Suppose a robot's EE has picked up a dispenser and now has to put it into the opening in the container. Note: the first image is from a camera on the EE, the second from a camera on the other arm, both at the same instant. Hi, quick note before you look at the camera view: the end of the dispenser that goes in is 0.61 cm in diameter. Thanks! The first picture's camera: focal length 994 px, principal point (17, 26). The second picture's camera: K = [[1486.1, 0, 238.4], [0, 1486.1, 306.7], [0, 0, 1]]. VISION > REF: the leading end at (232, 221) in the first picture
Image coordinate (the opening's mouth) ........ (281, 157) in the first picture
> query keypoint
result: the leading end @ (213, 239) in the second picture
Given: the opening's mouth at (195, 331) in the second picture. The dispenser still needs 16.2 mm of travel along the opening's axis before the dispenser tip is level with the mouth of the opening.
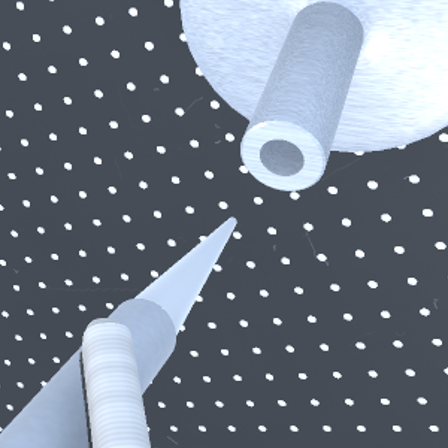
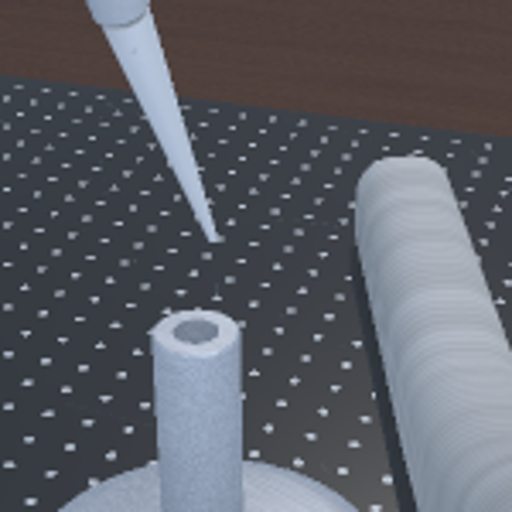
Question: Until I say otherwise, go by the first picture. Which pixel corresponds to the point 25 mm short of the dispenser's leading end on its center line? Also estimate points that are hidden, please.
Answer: (183, 281)
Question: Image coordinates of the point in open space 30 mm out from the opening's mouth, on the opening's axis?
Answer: (233, 290)
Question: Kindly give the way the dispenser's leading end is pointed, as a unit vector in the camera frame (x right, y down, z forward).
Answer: [0.42, -0.10, 0.90]
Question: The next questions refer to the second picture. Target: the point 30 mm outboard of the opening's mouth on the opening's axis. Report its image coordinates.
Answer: (188, 141)
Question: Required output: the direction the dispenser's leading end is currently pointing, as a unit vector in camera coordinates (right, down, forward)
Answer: [0.25, 0.64, 0.72]
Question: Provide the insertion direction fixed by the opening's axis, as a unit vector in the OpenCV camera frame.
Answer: [0.02, 0.85, 0.52]
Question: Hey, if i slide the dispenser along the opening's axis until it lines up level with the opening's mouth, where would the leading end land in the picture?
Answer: (216, 338)
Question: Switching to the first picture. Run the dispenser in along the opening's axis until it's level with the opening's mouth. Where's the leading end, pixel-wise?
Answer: (258, 156)
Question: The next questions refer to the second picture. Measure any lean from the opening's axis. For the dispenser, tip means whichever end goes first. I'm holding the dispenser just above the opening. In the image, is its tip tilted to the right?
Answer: Yes
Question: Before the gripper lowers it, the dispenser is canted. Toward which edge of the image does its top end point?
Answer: Left
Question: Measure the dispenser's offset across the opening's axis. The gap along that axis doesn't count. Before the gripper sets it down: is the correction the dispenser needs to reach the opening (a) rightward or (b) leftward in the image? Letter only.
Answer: b
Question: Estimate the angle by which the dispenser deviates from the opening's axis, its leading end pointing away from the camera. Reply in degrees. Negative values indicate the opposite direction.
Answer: +16.2
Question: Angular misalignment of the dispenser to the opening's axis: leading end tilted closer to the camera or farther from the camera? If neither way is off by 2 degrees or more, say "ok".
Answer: farther
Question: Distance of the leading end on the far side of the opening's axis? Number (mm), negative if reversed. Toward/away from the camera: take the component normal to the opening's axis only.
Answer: -2.0
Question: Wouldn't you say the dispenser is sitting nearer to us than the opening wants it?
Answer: Yes
